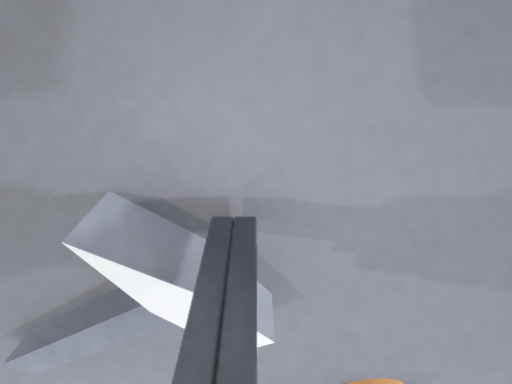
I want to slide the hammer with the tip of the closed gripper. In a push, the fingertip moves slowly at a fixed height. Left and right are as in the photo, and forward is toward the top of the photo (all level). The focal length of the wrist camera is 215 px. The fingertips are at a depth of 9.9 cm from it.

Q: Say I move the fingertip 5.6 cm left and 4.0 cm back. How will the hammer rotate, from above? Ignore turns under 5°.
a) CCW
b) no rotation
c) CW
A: a

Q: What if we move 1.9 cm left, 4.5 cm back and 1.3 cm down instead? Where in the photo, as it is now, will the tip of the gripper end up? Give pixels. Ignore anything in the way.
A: (210, 268)
